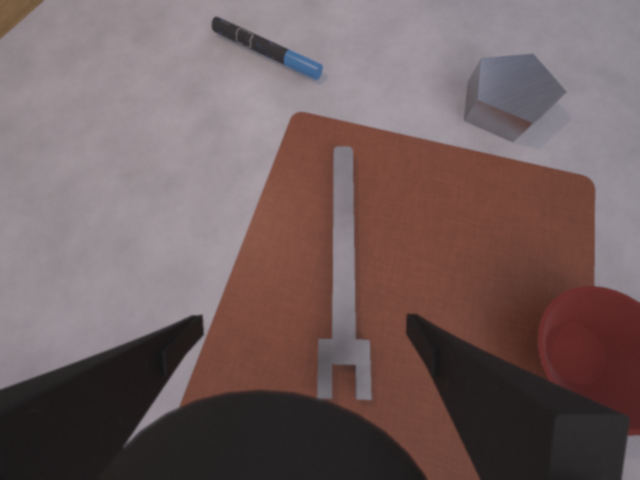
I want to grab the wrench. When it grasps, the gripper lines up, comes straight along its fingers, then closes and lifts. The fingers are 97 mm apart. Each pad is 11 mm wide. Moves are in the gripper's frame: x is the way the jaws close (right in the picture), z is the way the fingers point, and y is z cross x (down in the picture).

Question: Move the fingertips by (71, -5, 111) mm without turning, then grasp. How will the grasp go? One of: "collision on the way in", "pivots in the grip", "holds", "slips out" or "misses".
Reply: collision on the way in

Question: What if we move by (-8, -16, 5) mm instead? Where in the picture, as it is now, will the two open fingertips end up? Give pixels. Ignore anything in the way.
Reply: (190, 289) and (388, 288)

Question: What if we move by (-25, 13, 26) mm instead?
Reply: (180, 326) and (348, 326)

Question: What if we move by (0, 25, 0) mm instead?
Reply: (207, 373) and (404, 372)

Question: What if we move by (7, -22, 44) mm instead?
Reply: (242, 261) and (398, 260)

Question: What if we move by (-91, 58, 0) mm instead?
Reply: (35, 432) and (223, 433)

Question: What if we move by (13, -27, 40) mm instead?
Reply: (249, 254) and (409, 252)

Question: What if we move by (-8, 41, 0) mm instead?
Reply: (193, 401) and (387, 401)

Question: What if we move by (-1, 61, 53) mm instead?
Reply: (239, 376) and (380, 376)
